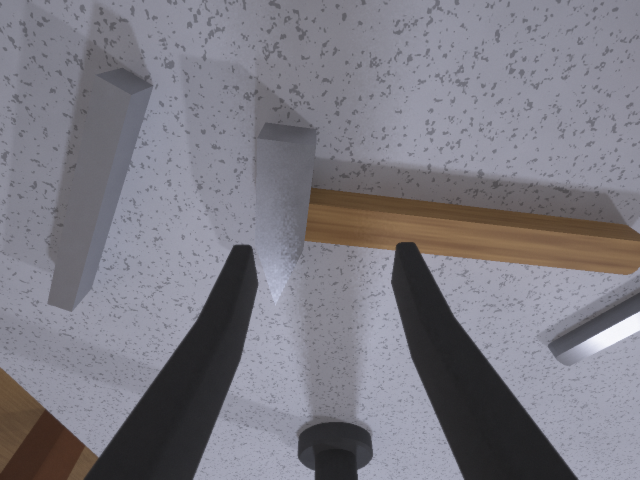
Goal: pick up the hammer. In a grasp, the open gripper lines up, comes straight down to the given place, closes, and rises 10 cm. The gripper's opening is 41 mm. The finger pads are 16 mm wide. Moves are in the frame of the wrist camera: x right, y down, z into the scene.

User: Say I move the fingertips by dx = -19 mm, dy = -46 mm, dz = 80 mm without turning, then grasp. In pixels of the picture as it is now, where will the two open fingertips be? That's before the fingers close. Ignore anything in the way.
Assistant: (249, 170) and (324, 168)

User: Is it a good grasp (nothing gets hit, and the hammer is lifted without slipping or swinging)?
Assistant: No

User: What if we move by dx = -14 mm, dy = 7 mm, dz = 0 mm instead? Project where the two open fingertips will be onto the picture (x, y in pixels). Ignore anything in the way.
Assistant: (209, 289) and (346, 287)

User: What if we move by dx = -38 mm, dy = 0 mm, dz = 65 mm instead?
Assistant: (205, 256) and (287, 254)

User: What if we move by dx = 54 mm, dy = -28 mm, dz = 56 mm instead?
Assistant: (393, 197) and (481, 196)

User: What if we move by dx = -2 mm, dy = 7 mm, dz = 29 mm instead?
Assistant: (264, 278) and (371, 276)
